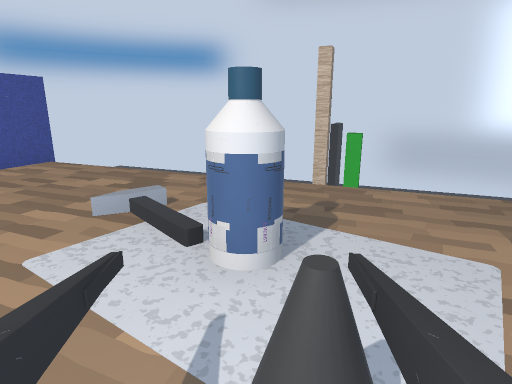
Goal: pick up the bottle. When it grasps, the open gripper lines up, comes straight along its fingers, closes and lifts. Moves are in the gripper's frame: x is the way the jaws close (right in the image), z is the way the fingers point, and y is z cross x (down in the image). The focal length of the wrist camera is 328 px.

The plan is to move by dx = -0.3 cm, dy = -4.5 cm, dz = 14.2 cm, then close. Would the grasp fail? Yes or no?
No
